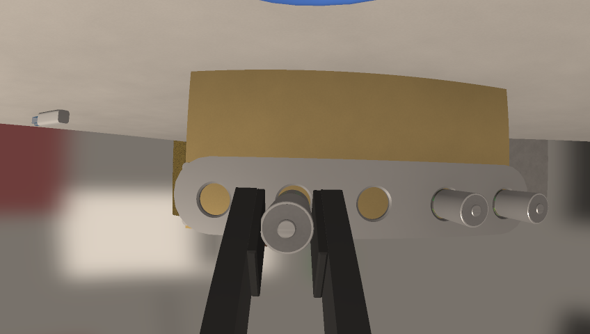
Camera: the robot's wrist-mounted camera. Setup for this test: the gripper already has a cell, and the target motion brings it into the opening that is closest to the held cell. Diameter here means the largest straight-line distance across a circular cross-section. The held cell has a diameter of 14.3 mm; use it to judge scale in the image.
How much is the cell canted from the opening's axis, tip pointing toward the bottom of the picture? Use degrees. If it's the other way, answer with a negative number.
0

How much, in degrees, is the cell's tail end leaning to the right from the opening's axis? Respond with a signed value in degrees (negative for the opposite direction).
-1

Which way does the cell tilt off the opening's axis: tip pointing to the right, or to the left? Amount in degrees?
1 deg right
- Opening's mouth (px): [293, 202]
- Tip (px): [292, 206]
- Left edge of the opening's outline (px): [277, 202]
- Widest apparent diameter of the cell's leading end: 34 px
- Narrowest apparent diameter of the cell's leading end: 34 px
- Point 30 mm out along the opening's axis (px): [292, 210]
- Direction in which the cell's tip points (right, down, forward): [0.03, -0.01, 1.00]
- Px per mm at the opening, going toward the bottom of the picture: 2.2

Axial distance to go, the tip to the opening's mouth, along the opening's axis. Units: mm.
Unclear when looking along the axis: about 2 to 17 mm. A side view would settle it.
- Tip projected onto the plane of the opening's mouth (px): [292, 203]
